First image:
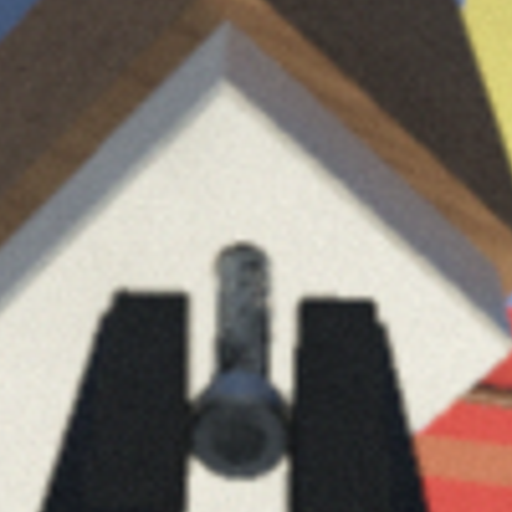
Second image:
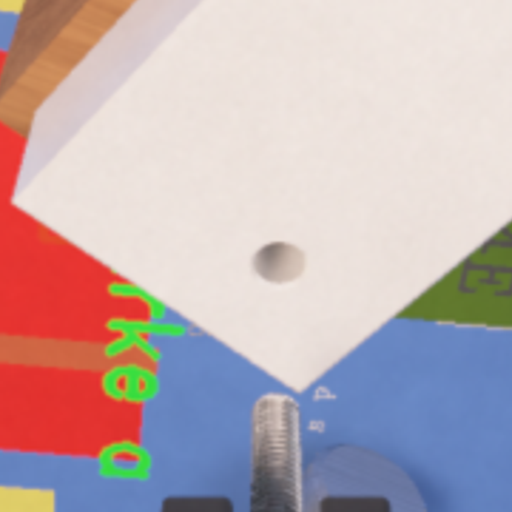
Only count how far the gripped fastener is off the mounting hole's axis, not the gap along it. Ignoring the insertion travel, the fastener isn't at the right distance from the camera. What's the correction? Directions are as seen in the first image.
Move it farther from the camera.
